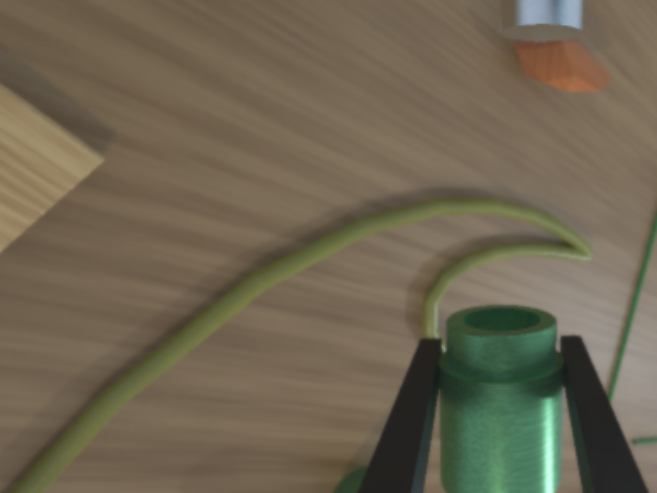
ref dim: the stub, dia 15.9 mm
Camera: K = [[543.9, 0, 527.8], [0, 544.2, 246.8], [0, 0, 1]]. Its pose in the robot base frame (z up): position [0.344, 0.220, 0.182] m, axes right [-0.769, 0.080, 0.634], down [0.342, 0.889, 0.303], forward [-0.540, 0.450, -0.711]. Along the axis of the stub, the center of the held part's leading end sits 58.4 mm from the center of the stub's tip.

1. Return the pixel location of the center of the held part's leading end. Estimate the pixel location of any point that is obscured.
(501, 318)
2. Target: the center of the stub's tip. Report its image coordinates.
(541, 33)
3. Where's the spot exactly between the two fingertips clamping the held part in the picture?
(501, 347)
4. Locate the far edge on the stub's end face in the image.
(539, 41)
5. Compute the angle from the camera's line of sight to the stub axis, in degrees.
79
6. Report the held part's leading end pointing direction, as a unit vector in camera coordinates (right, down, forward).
[0.01, -0.99, -0.16]
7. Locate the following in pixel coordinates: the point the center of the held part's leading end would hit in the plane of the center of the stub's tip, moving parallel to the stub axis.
(498, 34)
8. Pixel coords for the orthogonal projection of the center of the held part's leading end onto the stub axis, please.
(540, 319)
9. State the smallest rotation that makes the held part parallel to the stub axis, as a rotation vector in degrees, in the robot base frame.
[0, 0, 1]
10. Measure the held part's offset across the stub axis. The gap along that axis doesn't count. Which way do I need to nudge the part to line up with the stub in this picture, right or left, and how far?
Right, 8.4 mm
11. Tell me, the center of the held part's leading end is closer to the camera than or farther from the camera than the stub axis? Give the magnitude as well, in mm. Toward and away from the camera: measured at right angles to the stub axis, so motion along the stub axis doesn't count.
1.0 mm farther
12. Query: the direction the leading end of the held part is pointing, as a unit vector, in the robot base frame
[-0.26, -0.95, -0.18]
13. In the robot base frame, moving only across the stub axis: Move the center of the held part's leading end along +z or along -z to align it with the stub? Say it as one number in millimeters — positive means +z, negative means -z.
6.0
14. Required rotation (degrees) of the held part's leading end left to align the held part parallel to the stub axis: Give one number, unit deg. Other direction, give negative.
1
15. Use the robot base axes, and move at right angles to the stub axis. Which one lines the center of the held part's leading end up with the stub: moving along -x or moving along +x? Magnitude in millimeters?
6.0 mm -x
